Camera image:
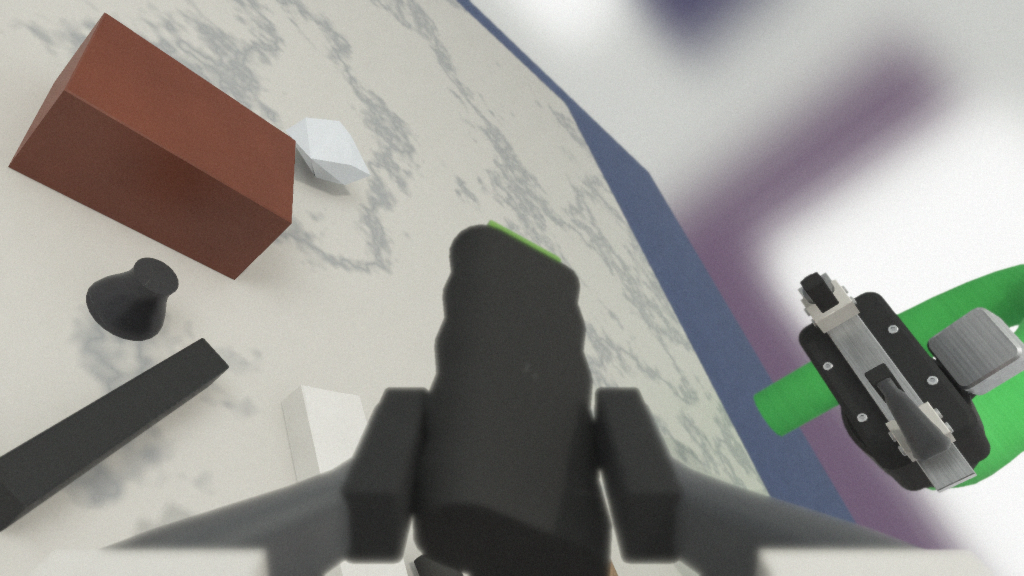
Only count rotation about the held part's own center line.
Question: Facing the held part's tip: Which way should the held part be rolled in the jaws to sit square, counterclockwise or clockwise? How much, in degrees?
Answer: 32 degrees clockwise
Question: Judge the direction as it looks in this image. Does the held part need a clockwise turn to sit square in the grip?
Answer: No
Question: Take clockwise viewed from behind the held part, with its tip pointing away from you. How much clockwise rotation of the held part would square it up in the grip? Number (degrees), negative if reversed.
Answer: -32
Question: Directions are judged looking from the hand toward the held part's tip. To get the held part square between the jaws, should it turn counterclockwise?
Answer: Yes
